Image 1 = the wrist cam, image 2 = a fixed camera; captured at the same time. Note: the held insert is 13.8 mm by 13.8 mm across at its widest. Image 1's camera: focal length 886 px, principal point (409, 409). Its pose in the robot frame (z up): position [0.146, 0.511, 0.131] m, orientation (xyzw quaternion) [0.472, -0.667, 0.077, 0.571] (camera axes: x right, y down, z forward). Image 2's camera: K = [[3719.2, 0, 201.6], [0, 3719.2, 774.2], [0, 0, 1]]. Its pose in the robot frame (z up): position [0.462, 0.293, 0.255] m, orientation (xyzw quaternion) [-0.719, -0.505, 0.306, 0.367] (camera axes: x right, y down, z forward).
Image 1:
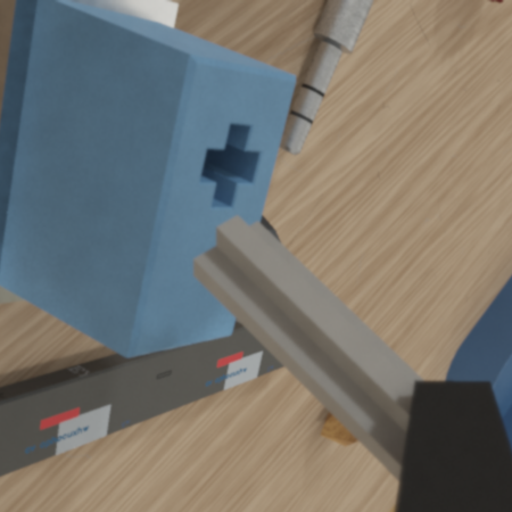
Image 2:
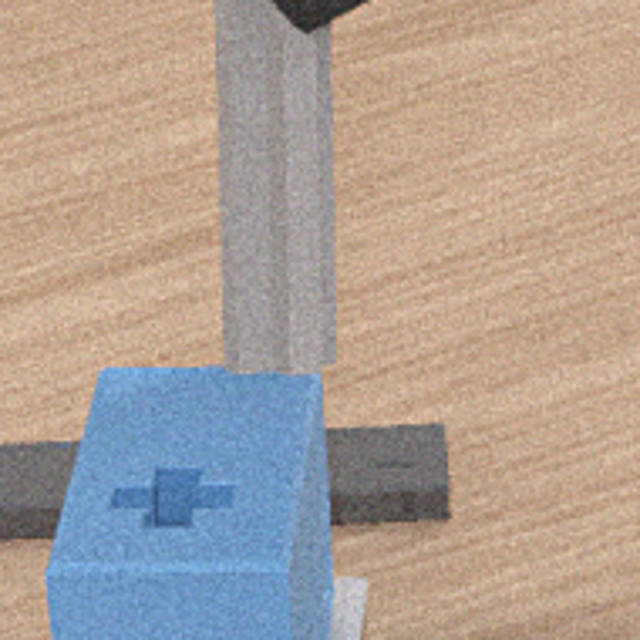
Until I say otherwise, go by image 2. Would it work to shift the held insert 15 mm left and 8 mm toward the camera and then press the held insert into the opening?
Not yet. Swing the held insert's tail end 2.7° left and 17.4° toward the camera, pivoting on its leading end. Twist it 32.9° clockwise, as seen from its tail end. Then make that move, and guide it straight in.
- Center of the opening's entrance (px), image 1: (232, 167)
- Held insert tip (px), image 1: (225, 247)
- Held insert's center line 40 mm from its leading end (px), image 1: (389, 408)
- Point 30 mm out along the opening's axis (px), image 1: (365, 227)
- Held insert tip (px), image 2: (280, 366)
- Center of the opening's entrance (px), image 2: (172, 495)
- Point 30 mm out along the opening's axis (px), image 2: (154, 279)
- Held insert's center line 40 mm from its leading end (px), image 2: (273, 44)
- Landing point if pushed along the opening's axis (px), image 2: (286, 456)
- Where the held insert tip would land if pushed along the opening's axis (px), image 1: (169, 220)
